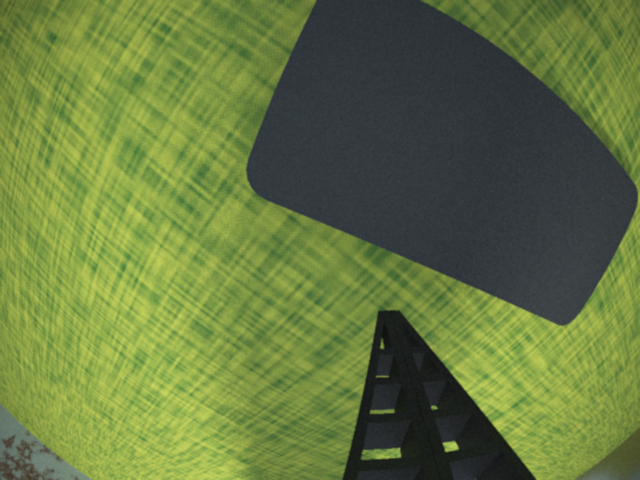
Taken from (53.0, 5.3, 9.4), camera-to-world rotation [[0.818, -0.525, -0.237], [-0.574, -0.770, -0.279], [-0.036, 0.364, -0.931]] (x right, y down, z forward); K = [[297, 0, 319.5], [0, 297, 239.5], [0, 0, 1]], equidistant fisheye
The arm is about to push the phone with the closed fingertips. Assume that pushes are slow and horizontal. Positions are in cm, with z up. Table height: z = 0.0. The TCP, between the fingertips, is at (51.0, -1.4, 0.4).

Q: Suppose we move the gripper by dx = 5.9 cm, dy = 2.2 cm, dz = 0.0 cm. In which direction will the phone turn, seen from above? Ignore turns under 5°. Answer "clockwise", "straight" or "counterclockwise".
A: straight
